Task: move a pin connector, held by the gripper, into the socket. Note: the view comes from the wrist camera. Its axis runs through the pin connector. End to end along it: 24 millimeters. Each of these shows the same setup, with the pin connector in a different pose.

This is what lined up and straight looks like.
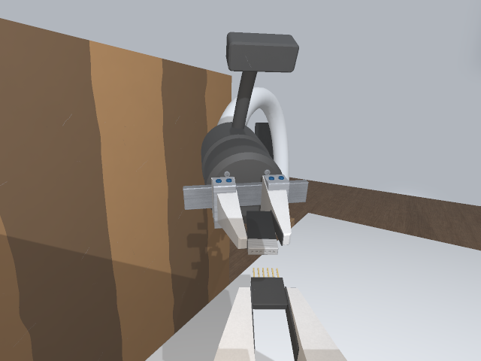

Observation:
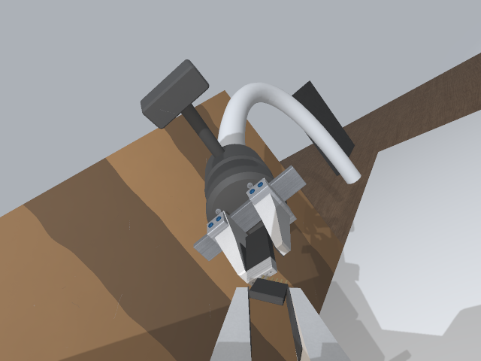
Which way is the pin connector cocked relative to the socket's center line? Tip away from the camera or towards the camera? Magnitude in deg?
away, 27°

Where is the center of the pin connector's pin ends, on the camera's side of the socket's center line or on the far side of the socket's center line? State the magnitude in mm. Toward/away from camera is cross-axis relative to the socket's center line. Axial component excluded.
camera's side, 1.4 mm

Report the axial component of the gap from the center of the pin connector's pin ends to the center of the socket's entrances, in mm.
2.9 mm

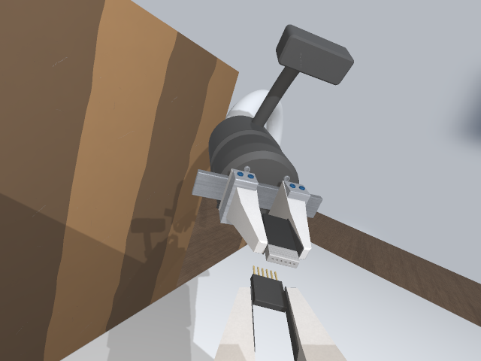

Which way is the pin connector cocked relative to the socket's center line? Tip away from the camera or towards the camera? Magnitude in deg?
away, 2°

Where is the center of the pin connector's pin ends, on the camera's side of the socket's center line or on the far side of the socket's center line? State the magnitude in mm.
far side, 1.8 mm

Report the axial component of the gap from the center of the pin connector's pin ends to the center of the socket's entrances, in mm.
1.6 mm

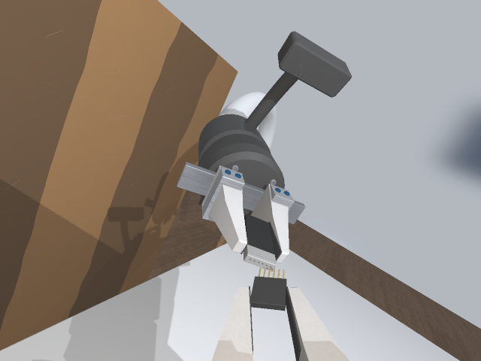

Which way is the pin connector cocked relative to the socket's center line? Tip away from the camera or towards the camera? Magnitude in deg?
away, 2°

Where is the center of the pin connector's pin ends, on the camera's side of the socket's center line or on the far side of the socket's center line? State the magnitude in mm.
far side, 2.8 mm

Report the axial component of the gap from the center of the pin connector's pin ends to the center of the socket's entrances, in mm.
2.2 mm

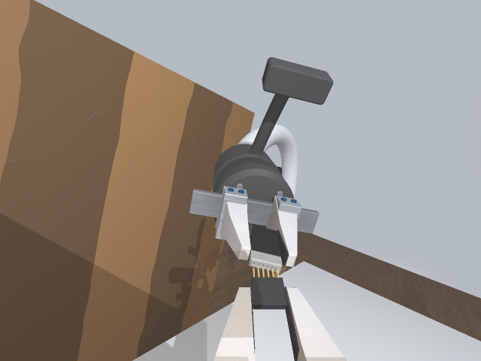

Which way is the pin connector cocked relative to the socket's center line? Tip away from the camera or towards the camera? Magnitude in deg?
towards, 9°

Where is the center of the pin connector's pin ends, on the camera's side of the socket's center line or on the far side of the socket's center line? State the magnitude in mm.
far side, 0.1 mm

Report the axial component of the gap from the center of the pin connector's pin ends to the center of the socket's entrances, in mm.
2.0 mm

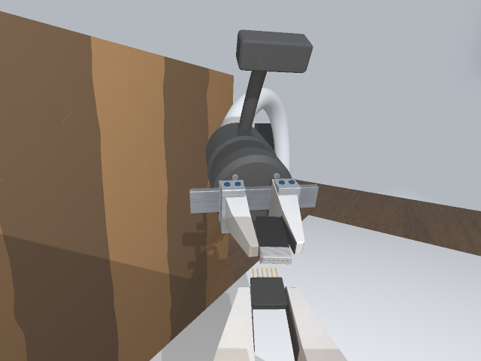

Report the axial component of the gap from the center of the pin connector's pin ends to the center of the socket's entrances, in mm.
5.3 mm
